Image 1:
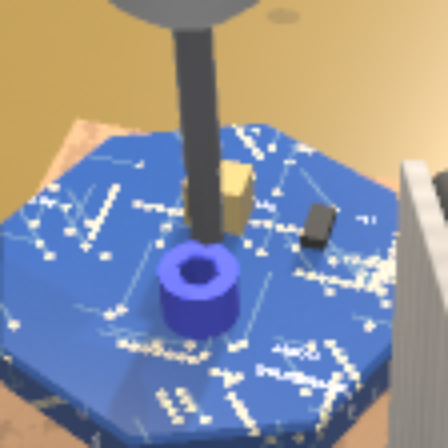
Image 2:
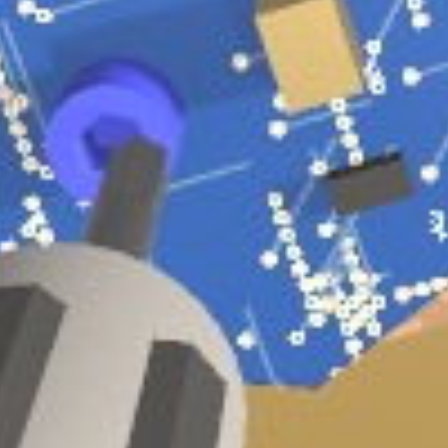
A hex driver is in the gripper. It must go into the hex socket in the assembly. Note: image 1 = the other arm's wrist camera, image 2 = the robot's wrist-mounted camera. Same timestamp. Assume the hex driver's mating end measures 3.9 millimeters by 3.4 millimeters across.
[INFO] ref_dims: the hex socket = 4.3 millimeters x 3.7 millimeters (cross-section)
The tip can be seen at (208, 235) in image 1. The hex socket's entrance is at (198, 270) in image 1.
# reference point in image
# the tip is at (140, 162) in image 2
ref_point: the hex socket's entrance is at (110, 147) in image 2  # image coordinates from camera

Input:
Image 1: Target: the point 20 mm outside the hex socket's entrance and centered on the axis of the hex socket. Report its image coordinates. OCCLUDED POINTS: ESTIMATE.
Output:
(188, 121)
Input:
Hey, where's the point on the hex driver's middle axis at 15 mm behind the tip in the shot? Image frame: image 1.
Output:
(199, 123)
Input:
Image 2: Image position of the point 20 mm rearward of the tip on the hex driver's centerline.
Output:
(101, 293)
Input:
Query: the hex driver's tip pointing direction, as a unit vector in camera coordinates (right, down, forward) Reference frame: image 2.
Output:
[0.00, -0.26, 0.96]
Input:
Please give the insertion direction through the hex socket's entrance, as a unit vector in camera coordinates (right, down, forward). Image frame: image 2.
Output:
[0.00, -0.28, 0.96]
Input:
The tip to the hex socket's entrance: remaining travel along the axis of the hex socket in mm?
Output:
3 mm
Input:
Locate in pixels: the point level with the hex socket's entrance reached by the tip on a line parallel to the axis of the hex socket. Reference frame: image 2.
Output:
(145, 145)
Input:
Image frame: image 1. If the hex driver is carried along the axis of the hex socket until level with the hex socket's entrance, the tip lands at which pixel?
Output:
(209, 256)
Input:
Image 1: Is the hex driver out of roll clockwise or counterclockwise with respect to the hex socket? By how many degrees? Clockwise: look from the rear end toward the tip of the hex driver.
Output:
18° clockwise
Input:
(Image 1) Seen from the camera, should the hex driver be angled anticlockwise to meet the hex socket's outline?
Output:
Yes
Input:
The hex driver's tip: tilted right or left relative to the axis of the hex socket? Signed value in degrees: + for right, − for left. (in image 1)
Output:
1
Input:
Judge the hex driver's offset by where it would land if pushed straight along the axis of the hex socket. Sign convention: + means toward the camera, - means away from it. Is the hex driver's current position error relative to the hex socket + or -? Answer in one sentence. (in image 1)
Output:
The error is -.
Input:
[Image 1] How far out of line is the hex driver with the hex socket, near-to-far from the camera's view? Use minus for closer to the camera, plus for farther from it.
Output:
+2 mm
